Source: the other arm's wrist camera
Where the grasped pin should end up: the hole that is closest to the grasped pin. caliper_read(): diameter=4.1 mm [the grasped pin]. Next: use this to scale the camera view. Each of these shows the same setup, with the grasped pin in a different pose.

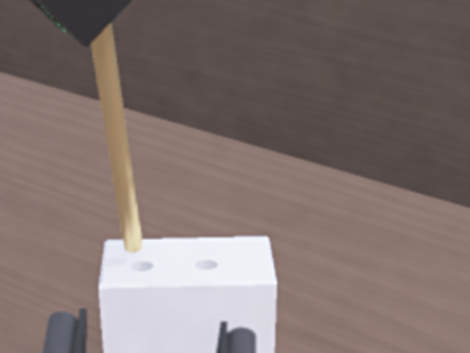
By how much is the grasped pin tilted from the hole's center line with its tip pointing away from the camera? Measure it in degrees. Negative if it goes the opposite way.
14.5

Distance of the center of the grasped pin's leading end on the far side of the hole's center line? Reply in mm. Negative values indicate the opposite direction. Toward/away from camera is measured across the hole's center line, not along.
2.5
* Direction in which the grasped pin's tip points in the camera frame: [0.08, 0.66, 0.74]

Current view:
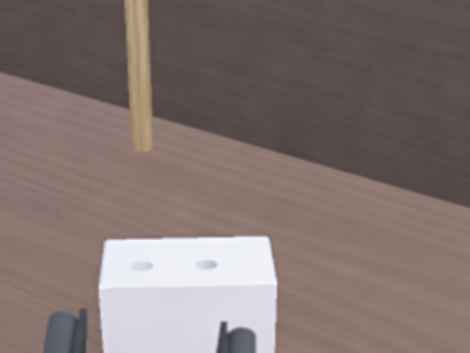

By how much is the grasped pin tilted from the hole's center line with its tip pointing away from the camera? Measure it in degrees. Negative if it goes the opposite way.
1.6

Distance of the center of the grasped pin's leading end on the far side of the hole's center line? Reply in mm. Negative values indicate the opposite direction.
-3.1
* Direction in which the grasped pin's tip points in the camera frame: [0.01, 0.82, 0.58]

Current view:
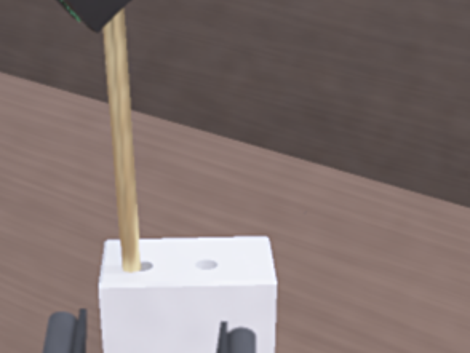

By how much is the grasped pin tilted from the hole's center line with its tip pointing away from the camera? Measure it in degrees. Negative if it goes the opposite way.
-1.6

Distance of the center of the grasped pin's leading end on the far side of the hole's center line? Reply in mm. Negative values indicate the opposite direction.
-1.3
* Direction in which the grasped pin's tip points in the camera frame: [0.04, 0.85, 0.53]

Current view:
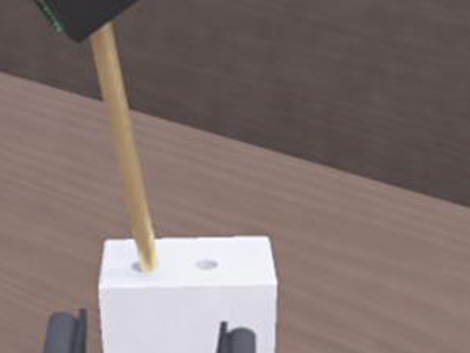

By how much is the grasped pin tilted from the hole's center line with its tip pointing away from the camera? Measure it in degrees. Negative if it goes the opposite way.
7.5

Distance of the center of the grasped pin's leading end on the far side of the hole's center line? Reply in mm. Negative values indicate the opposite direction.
-2.9
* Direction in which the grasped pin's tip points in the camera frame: [0.15, 0.74, 0.66]
